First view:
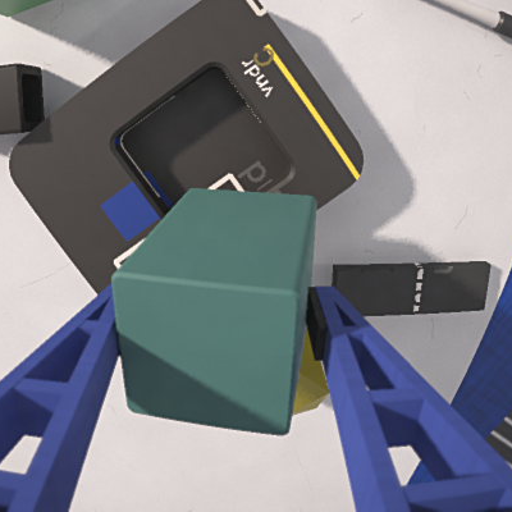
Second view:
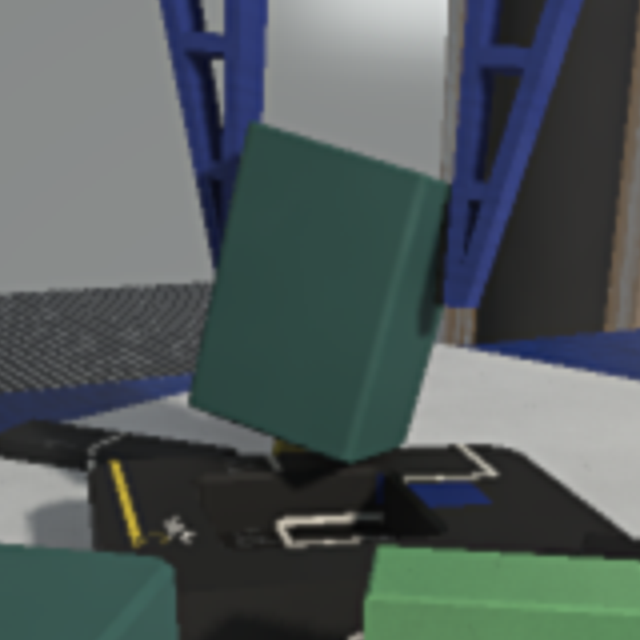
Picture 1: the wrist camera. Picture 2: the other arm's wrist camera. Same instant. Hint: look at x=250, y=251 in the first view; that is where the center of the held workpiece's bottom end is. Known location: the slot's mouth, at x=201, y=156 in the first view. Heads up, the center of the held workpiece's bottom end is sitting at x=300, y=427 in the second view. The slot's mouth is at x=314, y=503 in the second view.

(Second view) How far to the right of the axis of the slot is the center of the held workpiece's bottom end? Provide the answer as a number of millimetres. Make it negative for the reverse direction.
-3
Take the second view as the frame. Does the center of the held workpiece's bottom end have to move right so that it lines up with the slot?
Yes
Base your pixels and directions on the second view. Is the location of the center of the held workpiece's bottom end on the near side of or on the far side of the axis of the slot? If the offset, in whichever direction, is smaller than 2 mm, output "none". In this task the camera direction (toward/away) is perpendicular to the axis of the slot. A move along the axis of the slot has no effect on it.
Far side
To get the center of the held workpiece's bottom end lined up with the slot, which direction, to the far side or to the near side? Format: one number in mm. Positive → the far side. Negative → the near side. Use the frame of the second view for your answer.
-29
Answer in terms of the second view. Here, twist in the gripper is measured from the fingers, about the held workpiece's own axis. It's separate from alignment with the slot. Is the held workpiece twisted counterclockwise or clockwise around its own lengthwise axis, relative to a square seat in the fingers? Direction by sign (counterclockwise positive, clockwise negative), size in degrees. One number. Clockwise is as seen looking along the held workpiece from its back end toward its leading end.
1
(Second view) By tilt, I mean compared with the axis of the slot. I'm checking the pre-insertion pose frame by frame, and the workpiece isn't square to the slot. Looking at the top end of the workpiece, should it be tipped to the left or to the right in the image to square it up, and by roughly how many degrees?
To the left, about 14°
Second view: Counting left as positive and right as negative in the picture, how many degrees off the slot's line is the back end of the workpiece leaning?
-14°
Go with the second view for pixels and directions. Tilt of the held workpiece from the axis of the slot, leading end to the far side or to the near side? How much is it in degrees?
Near side, 4°
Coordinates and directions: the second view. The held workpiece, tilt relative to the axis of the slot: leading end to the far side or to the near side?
Near side
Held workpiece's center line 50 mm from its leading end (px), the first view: x=205, y=358
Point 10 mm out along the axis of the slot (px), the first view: x=199, y=159
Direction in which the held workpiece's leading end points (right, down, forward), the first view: [0.23, -0.31, 0.92]
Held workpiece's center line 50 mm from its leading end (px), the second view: x=366, y=167
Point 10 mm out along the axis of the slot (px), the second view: x=314, y=449
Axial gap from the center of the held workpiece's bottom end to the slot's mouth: 6 mm
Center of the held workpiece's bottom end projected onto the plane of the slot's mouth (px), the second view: x=300, y=456
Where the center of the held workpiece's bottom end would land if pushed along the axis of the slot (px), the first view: x=249, y=245
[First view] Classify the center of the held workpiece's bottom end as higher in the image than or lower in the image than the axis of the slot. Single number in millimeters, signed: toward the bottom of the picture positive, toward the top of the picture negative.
25
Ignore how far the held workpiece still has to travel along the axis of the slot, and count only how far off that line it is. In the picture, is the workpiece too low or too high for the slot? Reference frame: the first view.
It's too low in the picture.
